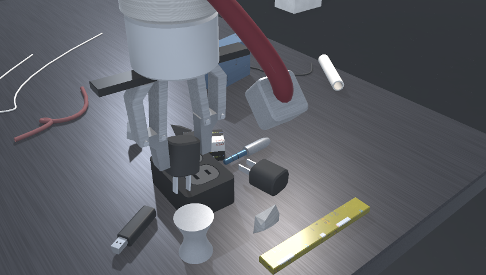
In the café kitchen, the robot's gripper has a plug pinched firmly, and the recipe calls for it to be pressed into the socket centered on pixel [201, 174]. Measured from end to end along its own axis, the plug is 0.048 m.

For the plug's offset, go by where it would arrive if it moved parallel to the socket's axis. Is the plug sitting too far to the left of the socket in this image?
Yes
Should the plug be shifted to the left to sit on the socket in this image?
No
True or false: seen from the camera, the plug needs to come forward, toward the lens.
False
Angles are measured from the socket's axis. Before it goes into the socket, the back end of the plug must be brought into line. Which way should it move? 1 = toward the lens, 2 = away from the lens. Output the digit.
1
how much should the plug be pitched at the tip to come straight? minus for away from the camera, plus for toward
-15.6°
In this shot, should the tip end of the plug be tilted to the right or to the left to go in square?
It should be tilted to the right.
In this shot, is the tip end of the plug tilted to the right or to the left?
It's tilted to the left.
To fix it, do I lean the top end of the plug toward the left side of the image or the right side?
Left side
